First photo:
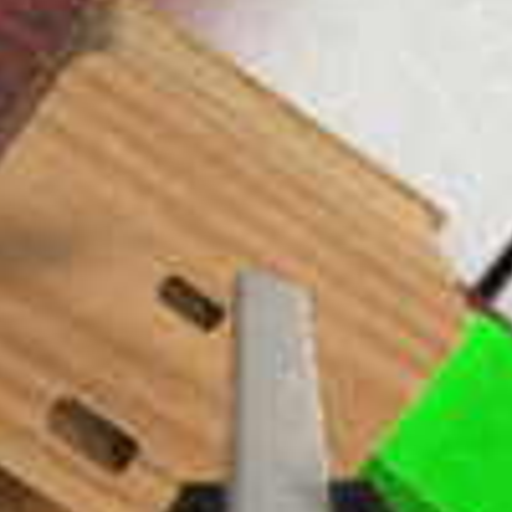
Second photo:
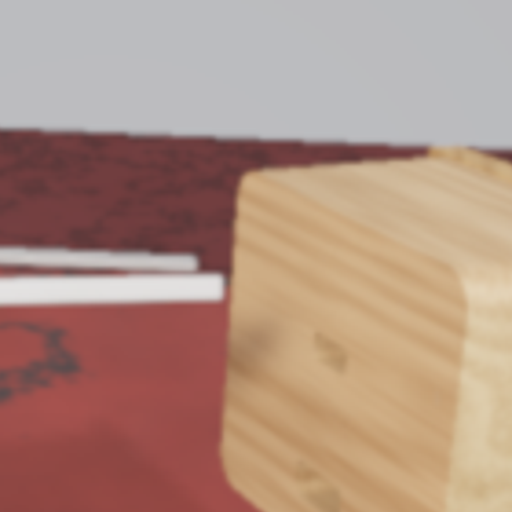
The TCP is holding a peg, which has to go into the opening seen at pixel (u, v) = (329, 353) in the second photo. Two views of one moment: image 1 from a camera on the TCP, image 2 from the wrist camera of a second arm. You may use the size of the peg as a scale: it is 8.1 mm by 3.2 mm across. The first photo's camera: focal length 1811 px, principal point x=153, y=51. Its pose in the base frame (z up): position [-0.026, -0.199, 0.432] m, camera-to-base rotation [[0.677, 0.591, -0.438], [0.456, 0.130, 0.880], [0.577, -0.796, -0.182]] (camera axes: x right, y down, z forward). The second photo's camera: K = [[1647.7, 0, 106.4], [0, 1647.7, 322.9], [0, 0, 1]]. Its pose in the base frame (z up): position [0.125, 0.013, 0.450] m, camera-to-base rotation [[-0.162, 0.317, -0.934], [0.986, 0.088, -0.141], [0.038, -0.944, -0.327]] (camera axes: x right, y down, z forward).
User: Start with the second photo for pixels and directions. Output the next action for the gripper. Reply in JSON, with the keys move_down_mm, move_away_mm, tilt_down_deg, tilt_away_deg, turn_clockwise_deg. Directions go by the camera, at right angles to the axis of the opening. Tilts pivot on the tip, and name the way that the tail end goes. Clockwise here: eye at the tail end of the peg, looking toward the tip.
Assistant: {"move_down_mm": 11.3, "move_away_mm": 6.2, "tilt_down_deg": 5, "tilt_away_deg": -4, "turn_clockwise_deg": 17}
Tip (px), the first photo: x=268, y=291
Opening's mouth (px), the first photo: x=190, y=303
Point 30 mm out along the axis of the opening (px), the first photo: x=193, y=398
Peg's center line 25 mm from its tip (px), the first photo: x=271, y=354
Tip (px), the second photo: x=210, y=287
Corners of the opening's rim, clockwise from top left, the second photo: x=314, y=330, x=347, y=350, x=345, y=378, x=312, y=357
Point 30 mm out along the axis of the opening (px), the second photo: x=145, y=376
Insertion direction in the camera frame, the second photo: [0.91, -0.10, 0.40]
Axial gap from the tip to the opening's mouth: 21.5 mm
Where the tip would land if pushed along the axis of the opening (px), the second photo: x=342, y=273
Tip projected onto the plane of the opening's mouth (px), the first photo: x=259, y=232
